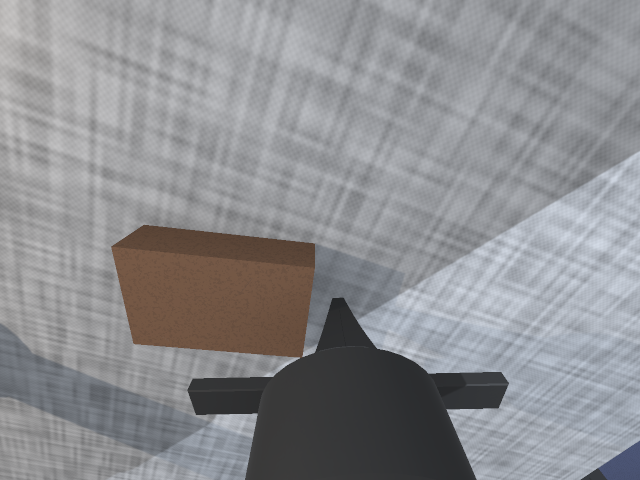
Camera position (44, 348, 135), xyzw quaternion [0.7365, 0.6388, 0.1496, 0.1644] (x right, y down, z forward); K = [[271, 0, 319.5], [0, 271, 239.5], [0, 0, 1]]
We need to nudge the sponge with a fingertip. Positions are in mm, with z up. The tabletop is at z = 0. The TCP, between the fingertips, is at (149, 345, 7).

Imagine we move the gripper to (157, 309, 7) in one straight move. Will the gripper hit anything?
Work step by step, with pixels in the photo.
Path of the gripper's tip: (337, 305) to (281, 321)
Height above the table: 7 mm to 7 mm
After 12 mm, a finger hits the sponge at (306, 322).
Answer: Yes

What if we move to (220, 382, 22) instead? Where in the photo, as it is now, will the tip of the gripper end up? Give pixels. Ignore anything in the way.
(408, 399)

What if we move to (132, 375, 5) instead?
(386, 273)
